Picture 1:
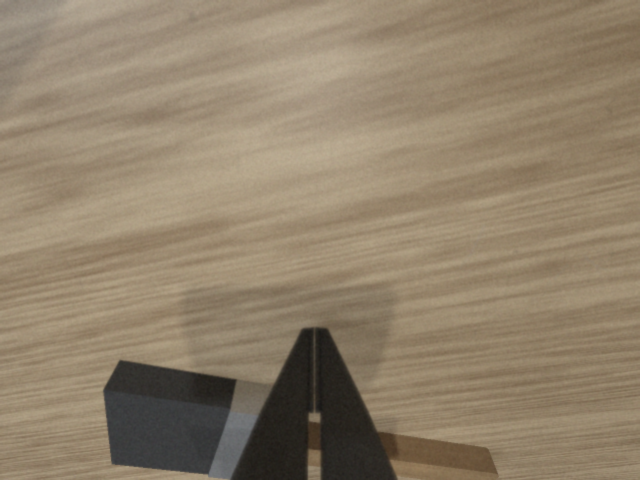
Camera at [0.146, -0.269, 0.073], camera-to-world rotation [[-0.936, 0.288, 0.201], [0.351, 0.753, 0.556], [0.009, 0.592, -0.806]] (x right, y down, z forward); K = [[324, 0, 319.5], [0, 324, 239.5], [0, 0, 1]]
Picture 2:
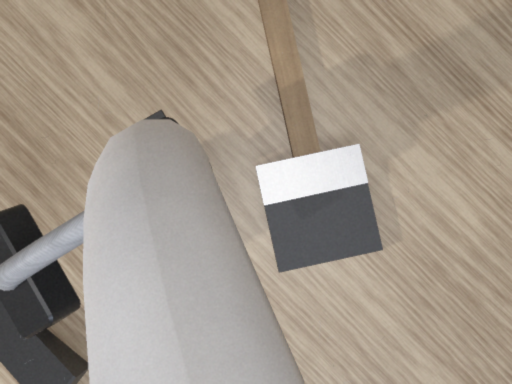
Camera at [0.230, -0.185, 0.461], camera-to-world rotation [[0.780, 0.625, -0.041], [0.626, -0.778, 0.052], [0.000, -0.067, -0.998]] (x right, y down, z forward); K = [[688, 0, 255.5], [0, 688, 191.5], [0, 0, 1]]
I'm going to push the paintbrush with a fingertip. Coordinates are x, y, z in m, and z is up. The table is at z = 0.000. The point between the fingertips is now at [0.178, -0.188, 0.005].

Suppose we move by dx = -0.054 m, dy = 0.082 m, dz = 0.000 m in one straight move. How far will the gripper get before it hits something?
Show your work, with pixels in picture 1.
Path of the gripper's tip: [314, 331] to [498, 414]
Height above the table: 0.005 m to 0.005 m
Nothing is in the way.
Answer: All the way
